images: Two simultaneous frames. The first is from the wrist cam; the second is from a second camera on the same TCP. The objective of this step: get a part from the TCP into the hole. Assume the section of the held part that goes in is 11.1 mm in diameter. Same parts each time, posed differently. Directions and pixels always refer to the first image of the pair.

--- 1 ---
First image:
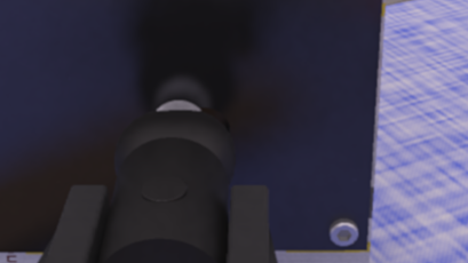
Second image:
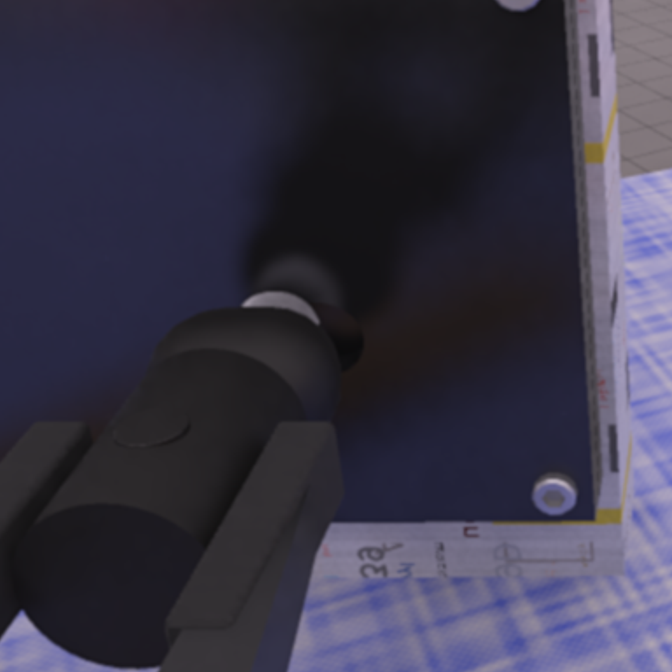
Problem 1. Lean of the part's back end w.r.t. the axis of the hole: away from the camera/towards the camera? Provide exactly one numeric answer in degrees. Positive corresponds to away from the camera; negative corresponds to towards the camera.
-1.1
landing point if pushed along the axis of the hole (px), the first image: (179, 118)
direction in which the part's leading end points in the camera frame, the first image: [-0.03, -0.39, 0.92]

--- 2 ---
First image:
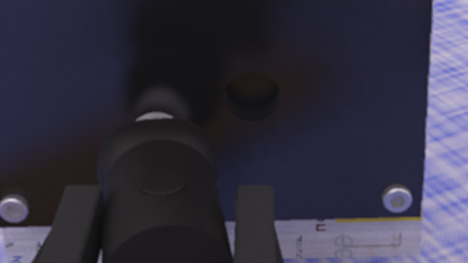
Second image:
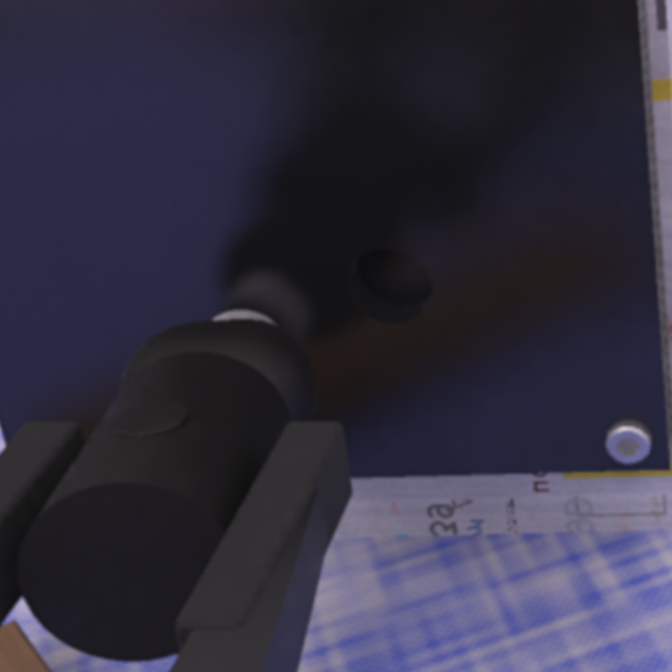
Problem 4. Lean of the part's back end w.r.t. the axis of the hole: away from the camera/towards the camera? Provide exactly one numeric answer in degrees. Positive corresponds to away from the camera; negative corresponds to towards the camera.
-7.1
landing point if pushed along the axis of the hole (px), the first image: (156, 131)
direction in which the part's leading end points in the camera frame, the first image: [-0.15, -0.31, 0.94]
